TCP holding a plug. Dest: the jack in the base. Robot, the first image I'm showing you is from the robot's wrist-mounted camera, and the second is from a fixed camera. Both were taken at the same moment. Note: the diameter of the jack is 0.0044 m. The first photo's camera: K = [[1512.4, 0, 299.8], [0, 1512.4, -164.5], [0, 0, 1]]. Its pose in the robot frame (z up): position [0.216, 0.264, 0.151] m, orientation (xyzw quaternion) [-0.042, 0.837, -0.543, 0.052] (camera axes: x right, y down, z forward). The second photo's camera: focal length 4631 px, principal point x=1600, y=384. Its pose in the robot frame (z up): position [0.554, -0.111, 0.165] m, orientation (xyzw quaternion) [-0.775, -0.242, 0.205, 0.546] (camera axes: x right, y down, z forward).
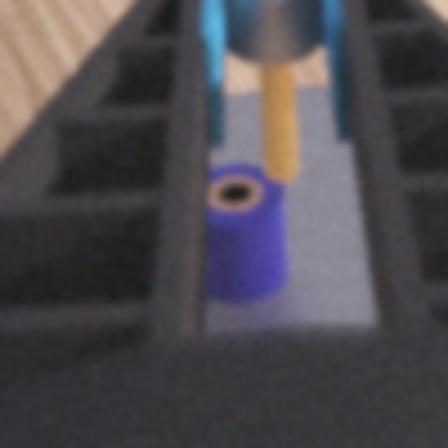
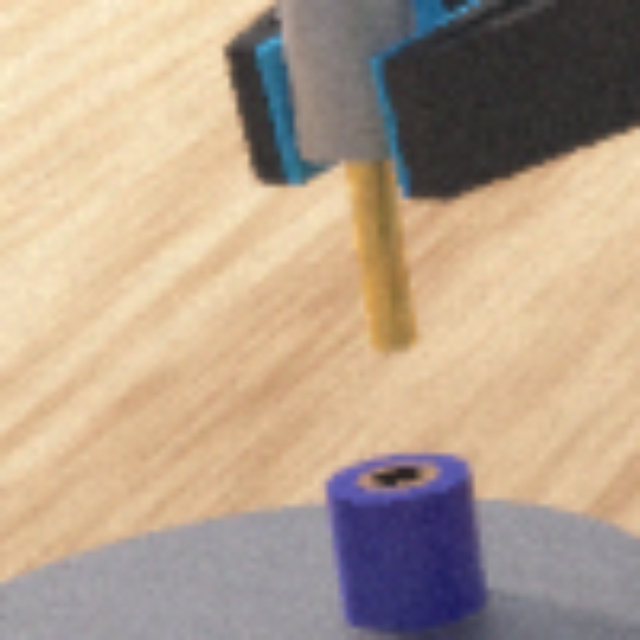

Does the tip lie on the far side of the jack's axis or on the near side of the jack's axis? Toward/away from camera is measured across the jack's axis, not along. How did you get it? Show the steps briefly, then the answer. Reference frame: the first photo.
The first photo: tip at x=282, y=175, jack at x=234, y=193
The second photo: tip at x=395, y=348, jack at x=397, y=476
Let g be the gap along the axis, d the offset away from the first photo's camera, and s the offset to the right in the first photo
s ≈ 5.6 mm
In the first photo it looks 1.6 mm out along the axis: 0.8 g + 0.6 d - 0.01 s = 1.6
In the second photo it looks 10.9 mm out along the axis: 0.95 g - 0.23 d + 0.21 s = 10.9
Solving: g = 8.2 mm, d = -8.2 mm
Answer: Near side
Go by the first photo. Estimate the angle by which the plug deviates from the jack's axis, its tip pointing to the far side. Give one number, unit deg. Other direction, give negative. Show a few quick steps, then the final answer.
If it were straight, the plug would be seen about 54° from end-on
It's seen about 54° from end-on
Its rear end leans 54 - 54 = 0°
Answer: 0
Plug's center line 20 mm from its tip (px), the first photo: x=273, y=23
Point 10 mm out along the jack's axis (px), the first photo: x=229, y=124
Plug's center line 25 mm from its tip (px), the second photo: x=355, y=65
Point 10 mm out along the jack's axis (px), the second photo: x=381, y=364
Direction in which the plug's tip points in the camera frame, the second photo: [0.05, 0.95, 0.32]
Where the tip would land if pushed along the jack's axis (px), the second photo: x=408, y=439
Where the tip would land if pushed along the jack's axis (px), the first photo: x=285, y=233
